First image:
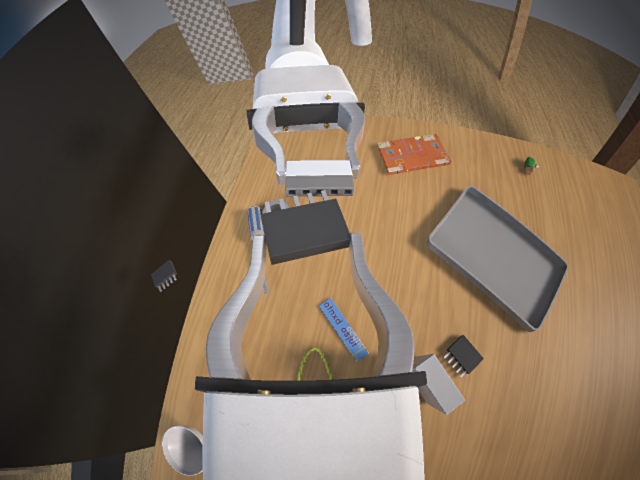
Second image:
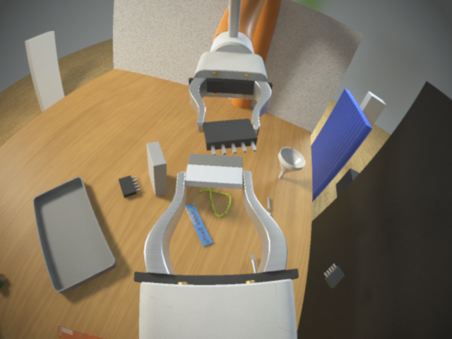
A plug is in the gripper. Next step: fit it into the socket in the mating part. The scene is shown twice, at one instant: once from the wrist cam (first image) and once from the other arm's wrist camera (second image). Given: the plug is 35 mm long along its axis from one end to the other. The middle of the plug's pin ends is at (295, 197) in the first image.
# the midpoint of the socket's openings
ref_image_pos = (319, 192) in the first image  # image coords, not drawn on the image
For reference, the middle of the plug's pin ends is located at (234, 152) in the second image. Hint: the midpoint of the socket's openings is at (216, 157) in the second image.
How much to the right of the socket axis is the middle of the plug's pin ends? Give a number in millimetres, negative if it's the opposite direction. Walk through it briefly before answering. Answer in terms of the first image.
Leading end at (295, 197), socket at (319, 192)
Gap along the axis ≈ 4.7 mm
Pushed straight in, it lands at (295, 191)
Its miss has a component of 24.5 px to the left
Scale that way ≈ 1.76 px/mm
Offset = 24.5 / 1.76 = 13.9 mm
Final answer: -13.9
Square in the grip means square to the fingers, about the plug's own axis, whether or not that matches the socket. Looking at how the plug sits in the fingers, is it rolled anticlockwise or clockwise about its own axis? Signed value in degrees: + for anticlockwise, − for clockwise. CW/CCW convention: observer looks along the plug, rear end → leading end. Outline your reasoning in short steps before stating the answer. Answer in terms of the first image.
Across its leading end, its midline runs from (264, 203) to (325, 191)
Square in the fingers, that would run from (264, 203) to (325, 191)
So it's rolled about 0°
Final answer: 0
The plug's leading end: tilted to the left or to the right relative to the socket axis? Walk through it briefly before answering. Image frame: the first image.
Leading end at (295, 197)
30 mm back along its center line: (308, 242)
If it were straight, that would be at (294, 242)
The difference has a component of 13.7 px to the right
At about 2.01 px/mm, that's 13.7 / 2.01 = 6.8 mm
Its rear end leans asin(6.8 / 30) = 13° that way, so its leading end points to the left
Final answer: left
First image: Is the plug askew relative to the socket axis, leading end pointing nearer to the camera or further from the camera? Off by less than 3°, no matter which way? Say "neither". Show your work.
If it were straight, the plug would be seen about 48° from end-on
It's seen about 52° from end-on
Its rear end leans 52 - 48 = 4° further from the camera, so its leading end points nearer to the camera
Final answer: nearer
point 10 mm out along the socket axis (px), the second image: (217, 147)
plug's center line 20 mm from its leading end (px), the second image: (229, 135)
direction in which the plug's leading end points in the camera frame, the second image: [0.16, 0.79, -0.59]
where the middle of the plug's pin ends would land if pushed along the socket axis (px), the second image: (234, 157)
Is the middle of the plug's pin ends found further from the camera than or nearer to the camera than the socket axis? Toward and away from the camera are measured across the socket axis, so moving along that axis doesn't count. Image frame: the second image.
nearer
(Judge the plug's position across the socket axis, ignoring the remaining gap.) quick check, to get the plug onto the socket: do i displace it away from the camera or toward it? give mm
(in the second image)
away from the camera, 1.5 mm
